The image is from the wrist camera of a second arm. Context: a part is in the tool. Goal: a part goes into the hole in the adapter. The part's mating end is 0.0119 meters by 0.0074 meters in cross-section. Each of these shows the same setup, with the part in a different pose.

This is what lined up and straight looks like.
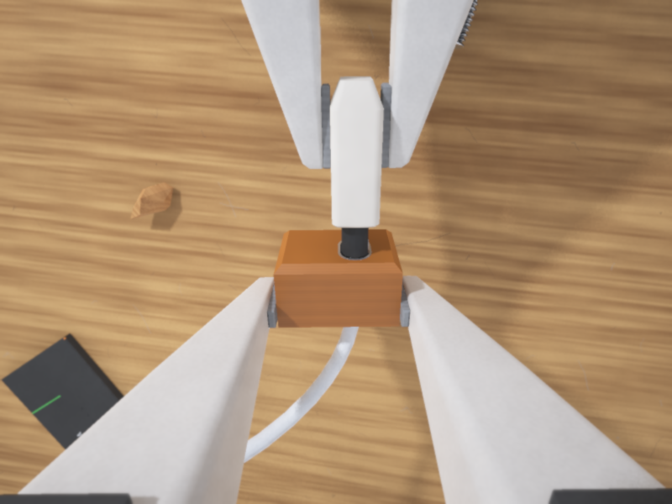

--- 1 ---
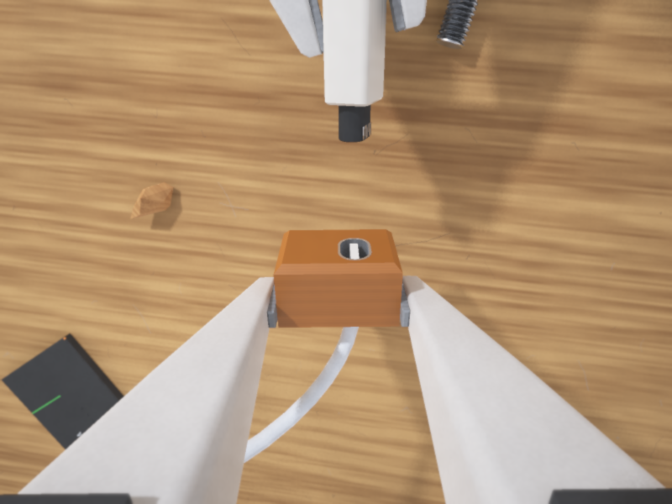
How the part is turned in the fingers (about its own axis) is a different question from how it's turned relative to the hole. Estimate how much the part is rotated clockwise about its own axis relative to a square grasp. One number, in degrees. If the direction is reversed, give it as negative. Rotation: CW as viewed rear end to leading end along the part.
21.9
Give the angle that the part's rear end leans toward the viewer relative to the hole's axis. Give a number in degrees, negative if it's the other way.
0.0
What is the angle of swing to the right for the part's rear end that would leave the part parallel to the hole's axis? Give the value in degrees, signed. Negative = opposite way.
0.0
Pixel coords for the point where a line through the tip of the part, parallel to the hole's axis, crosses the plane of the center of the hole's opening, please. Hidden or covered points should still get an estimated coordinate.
[353, 228]

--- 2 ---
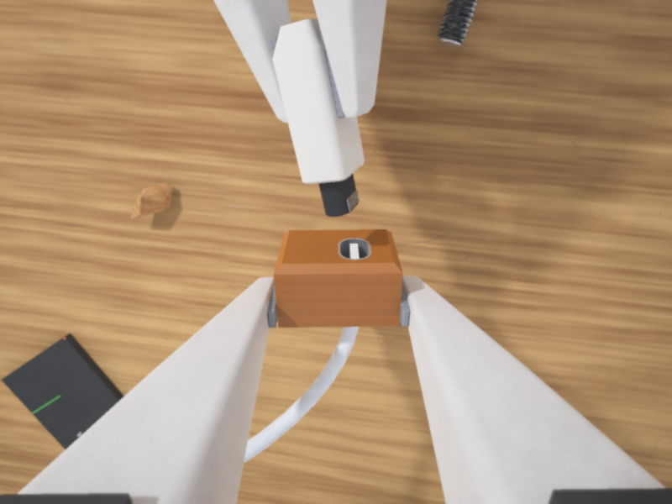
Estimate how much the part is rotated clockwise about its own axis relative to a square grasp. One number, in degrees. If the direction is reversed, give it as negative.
-22.4
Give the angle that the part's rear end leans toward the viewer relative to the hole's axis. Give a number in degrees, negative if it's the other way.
-2.7
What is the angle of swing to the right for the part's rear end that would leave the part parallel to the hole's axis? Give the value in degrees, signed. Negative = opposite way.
11.1
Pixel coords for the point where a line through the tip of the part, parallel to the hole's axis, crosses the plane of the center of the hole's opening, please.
[342, 250]

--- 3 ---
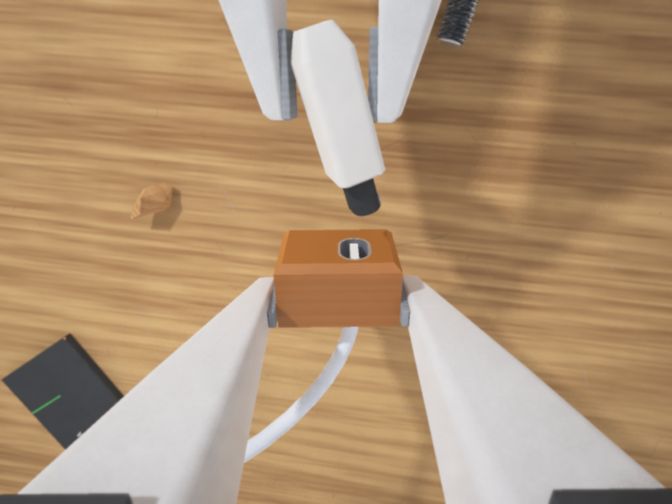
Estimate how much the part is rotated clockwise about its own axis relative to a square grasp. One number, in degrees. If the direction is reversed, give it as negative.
-31.3
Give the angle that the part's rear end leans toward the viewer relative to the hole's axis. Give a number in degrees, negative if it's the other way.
3.5
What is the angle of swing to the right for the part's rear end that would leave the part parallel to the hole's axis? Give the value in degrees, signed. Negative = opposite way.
15.6
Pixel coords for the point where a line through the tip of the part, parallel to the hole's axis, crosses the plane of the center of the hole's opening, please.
[363, 249]

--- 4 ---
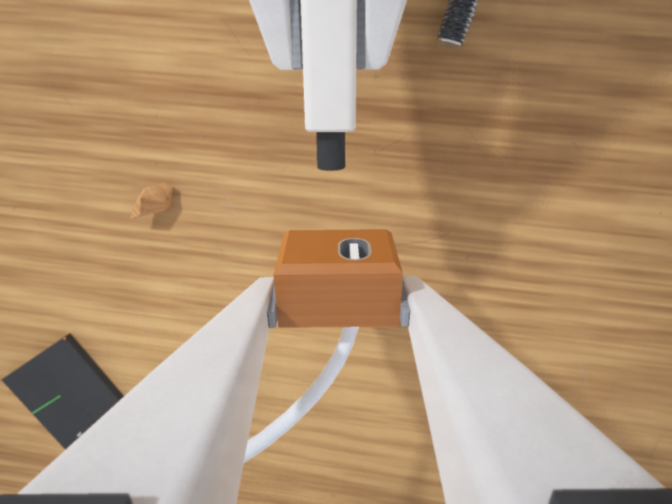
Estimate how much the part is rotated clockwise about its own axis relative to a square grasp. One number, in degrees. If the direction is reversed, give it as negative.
-8.2
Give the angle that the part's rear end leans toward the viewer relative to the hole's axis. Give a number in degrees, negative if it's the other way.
-4.8
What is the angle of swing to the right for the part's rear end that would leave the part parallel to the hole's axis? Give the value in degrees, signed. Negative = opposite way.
-0.2
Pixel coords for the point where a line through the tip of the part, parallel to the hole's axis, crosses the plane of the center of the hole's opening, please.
[332, 243]
